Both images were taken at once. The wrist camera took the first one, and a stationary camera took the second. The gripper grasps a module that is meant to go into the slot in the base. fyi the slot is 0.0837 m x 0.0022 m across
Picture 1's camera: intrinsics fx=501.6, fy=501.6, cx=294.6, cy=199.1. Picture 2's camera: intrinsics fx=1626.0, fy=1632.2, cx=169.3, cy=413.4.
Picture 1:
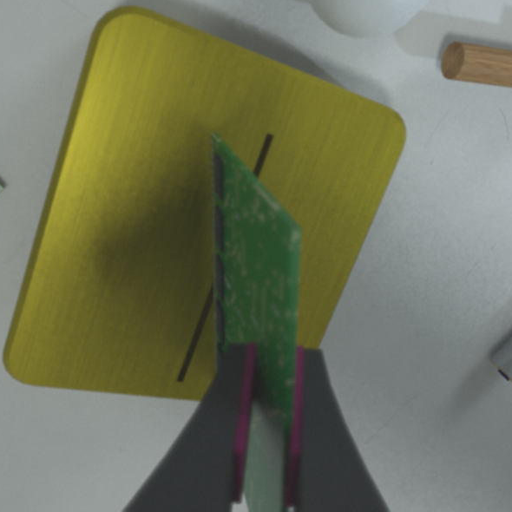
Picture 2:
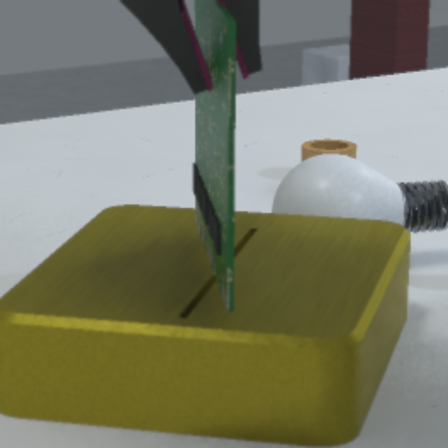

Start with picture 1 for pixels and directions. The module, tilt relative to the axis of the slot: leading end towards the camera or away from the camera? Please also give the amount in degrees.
0°

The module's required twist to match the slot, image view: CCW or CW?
CW
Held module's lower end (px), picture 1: (215, 271)
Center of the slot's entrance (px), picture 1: (222, 264)
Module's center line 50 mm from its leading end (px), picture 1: (258, 380)
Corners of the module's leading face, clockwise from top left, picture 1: (210, 140), (216, 139), (220, 381), (215, 382)
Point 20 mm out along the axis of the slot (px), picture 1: (236, 297)
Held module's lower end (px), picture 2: (212, 262)
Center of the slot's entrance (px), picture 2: (221, 269)
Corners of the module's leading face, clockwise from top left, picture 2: (195, 222), (201, 222), (233, 309), (226, 309)
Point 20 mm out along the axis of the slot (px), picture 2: (221, 196)
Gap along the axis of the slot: 2 mm
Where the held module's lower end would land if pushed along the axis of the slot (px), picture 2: (212, 270)
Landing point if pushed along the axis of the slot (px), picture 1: (214, 268)

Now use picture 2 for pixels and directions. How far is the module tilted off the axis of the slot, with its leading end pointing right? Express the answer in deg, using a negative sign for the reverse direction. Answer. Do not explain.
0
